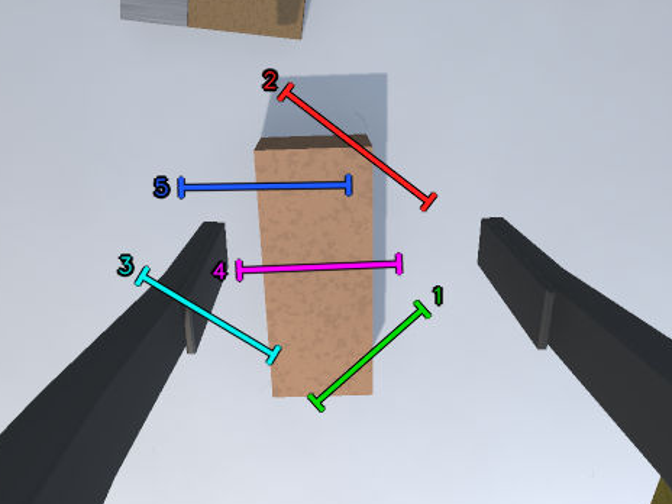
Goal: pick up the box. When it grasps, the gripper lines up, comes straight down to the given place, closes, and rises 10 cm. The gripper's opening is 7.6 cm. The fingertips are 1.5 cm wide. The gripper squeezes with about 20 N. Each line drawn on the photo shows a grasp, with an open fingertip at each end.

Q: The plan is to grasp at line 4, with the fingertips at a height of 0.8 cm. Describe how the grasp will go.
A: It's held firmly, and lifts cleanly.
